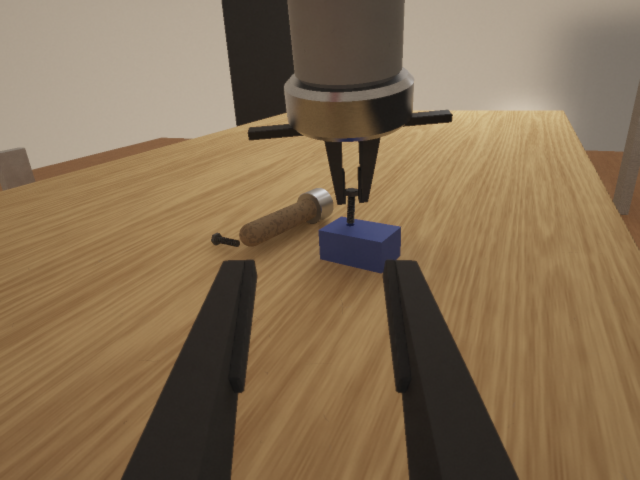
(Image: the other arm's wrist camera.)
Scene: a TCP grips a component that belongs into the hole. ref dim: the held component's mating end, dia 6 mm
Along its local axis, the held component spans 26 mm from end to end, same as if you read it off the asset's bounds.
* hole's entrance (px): [350, 224]
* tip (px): [350, 222]
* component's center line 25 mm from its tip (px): [351, 190]
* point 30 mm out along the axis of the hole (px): [349, 186]
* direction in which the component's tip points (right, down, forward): [-0.01, 0.91, 0.43]
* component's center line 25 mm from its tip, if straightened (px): [349, 190]
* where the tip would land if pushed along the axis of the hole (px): [350, 224]

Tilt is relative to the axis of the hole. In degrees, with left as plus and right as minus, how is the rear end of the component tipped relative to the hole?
-3°

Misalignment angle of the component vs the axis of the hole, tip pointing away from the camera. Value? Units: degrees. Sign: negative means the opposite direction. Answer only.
2

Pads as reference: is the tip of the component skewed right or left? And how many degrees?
left, 5 degrees
